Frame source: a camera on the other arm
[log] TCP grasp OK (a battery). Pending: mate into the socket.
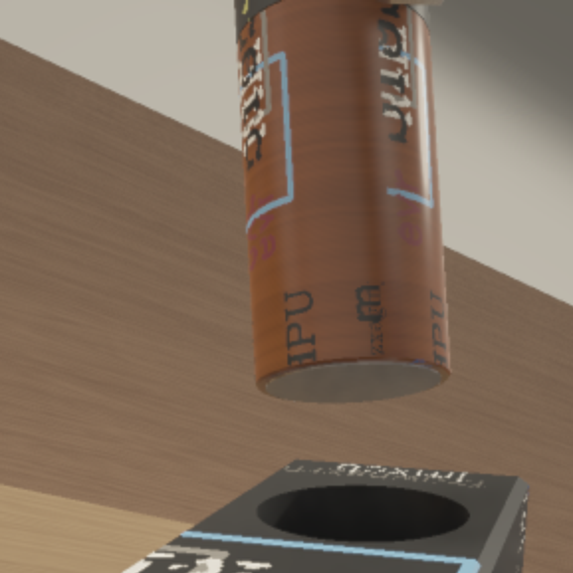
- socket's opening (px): (362, 510)
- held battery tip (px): (353, 385)
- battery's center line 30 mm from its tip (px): (335, 71)
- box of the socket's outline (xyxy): [256, 485, 469, 542]
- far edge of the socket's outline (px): (362, 485)
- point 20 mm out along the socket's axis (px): (367, 294)

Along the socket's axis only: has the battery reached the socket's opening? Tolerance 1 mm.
no
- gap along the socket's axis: 12 mm
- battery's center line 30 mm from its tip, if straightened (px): (359, 26)
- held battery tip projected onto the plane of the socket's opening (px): (351, 504)
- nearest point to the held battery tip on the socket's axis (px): (365, 389)

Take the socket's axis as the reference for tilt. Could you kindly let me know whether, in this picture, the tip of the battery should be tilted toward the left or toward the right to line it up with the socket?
The tip should be tilted toward the left.

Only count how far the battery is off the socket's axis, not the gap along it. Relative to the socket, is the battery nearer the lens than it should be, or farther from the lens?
Farther

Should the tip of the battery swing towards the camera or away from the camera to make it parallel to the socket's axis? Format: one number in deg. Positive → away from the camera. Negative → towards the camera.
20

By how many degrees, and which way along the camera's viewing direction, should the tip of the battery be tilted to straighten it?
20° away from the camera
